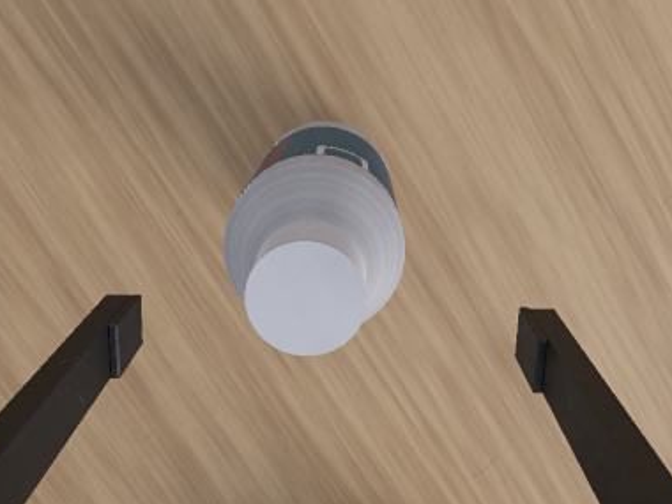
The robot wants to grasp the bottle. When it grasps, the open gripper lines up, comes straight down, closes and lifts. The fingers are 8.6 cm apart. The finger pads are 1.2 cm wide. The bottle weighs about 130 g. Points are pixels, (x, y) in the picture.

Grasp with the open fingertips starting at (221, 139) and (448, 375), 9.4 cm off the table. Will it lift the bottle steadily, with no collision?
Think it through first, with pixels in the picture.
Way in: clear.
The fingers overlap it by 2.1 cm from their tips.
Width at the pads: 2.8 cm
Once gripped, the pads press on it about 20° from head-on.
Weight: about 130 g
Center of mass: (319, 219), 0.6 cm horizontally from the middle of where it's gripped
The pads can hold that.
Answer: Yes.
